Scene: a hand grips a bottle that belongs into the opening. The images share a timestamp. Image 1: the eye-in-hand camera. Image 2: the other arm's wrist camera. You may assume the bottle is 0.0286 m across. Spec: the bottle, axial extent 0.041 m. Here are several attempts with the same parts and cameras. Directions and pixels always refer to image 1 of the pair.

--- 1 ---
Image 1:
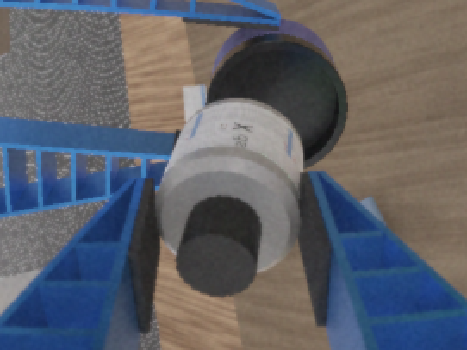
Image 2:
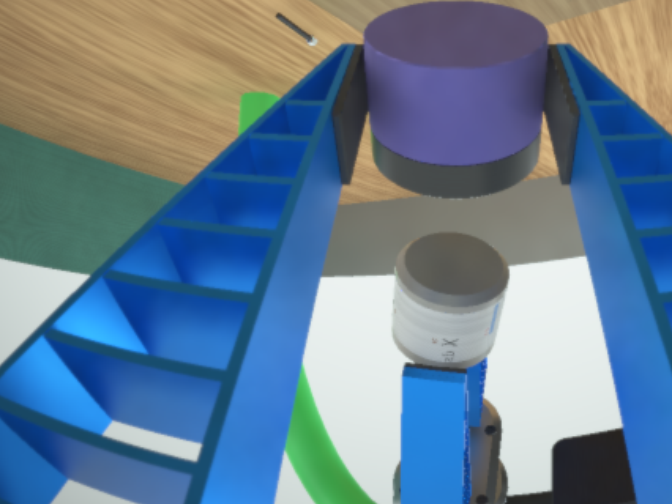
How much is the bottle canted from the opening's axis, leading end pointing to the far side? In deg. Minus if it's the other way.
-6
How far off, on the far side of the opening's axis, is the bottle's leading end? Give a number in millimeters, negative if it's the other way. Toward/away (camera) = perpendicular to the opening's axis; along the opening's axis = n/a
-0.7
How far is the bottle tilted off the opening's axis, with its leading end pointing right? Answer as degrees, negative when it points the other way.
5
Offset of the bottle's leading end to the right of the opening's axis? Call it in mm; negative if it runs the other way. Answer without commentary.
-9.0
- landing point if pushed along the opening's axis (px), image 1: (243, 108)
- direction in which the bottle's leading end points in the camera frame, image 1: [0.12, -0.47, 0.88]
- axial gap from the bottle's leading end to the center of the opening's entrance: 28.4 mm

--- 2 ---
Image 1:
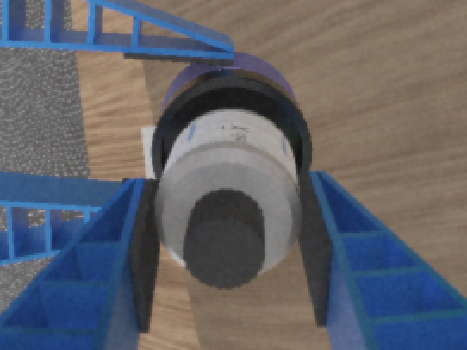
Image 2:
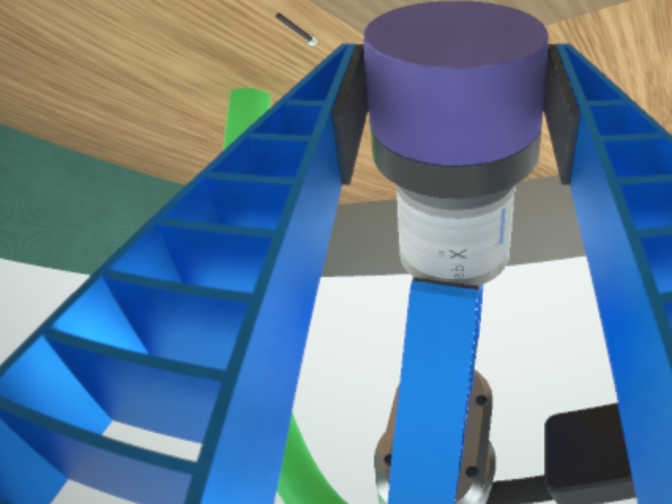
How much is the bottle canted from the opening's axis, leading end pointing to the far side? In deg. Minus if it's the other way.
0
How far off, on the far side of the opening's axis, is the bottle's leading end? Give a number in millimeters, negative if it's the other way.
0.0
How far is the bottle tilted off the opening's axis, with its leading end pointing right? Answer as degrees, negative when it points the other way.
3
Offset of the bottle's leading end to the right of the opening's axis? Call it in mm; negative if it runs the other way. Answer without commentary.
0.0
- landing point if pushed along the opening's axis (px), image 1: (231, 156)
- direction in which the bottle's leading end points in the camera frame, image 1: [0.04, -0.33, 0.94]
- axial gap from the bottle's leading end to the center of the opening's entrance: 5.7 mm

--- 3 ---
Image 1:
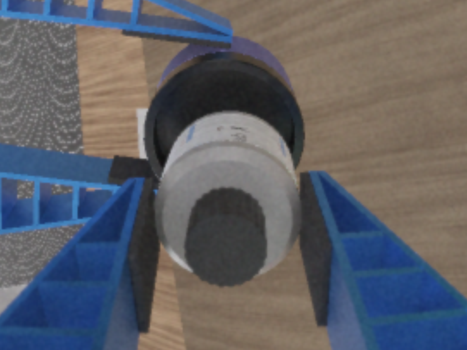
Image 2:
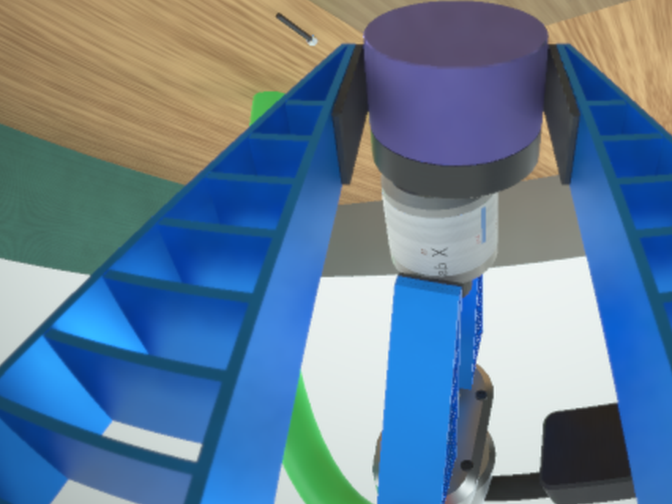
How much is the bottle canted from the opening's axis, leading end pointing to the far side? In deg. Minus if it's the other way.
3
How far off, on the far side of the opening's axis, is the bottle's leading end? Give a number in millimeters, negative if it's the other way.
4.6
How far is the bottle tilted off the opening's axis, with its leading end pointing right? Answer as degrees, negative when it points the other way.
1
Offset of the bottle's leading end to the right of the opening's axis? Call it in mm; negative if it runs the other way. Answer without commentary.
1.5
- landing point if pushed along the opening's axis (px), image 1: (230, 156)
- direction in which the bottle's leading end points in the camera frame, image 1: [0.02, -0.30, 0.95]
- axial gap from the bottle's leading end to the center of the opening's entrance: 7.2 mm
